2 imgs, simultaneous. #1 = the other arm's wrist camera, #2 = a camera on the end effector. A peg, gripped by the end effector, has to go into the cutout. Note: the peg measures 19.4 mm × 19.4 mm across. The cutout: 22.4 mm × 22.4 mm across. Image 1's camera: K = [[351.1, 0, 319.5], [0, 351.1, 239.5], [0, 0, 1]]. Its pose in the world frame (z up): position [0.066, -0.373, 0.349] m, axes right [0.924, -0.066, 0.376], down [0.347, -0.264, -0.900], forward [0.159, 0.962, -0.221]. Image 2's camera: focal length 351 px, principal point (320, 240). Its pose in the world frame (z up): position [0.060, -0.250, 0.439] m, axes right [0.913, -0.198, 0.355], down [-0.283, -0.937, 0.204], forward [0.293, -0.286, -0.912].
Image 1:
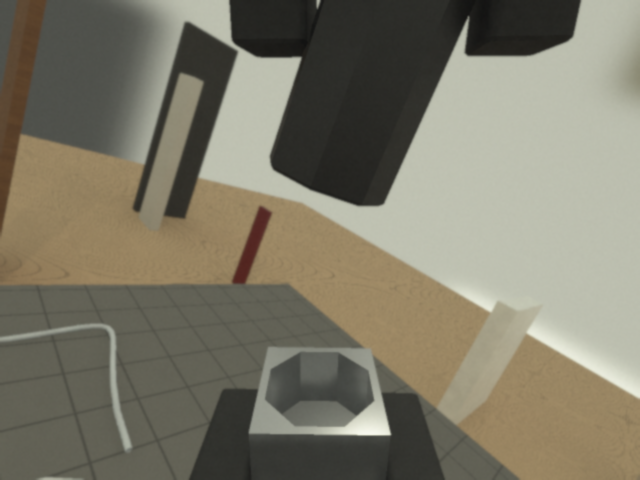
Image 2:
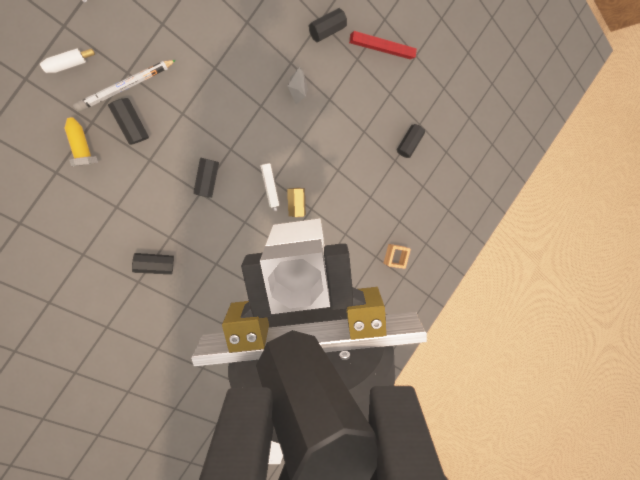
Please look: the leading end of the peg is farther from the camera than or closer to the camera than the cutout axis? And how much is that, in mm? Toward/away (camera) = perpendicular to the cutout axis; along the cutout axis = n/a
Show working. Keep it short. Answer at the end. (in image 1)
Image 1: tip at (324, 183), cutout at (319, 384)
Image 2: tip at (289, 359), cutout at (295, 284)
Let g be the gap along the axis, d the offset away from image 1's camera, and s the offset to the right in image 1
s ≈ 0.0 mm
In image 1 it looks 31.1 mm out along the axis: 0.76 g + 0.65 d = 31.1
In image 2 it looks 22.8 mm out along the axis: 0.46 g - 0.86 d - 0.22 s = 22.8
Solving: g = 43.6 mm, d = -3.2 mm
Final answer: Closer, 3.2 mm
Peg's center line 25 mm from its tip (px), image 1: (385, 23)
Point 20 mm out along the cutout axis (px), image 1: (321, 301)
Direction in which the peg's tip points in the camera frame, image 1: [-0.35, 0.88, 0.31]
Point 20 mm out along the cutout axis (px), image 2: (292, 309)
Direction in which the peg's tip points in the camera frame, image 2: [-0.35, -0.30, 0.89]
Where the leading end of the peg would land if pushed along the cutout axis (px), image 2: (296, 290)
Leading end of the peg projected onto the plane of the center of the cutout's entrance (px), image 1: (319, 394)
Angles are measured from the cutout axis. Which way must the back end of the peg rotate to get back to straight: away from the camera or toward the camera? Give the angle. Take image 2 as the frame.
Away from the camera, 4°
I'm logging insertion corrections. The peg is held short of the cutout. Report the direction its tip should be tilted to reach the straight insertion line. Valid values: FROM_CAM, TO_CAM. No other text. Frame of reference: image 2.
TO_CAM
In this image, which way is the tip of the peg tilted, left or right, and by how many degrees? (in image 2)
Left, 19 degrees
